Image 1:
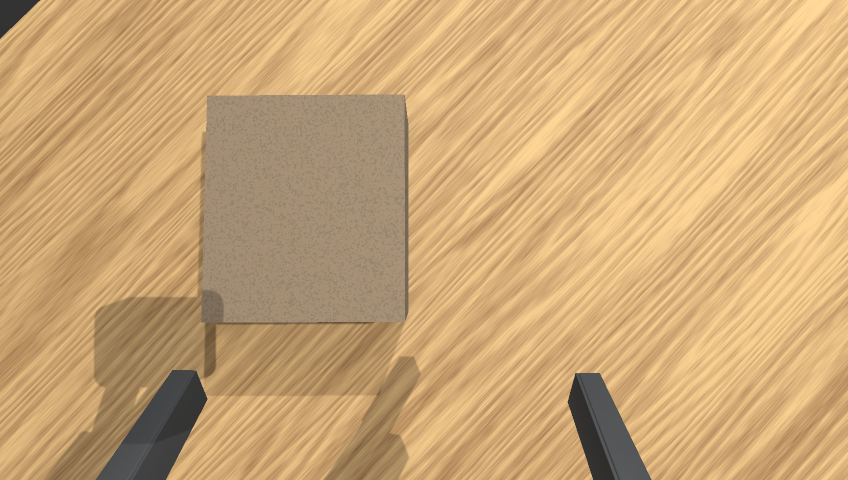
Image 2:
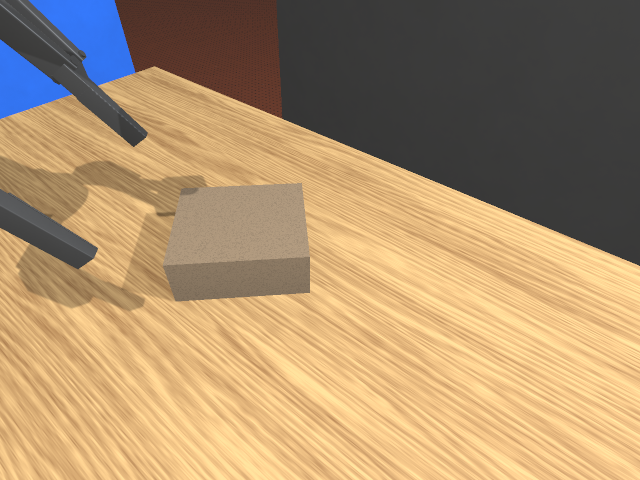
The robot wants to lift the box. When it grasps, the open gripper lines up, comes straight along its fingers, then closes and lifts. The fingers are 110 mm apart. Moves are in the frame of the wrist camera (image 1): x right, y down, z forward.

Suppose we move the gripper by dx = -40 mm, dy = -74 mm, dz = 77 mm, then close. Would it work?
Yes
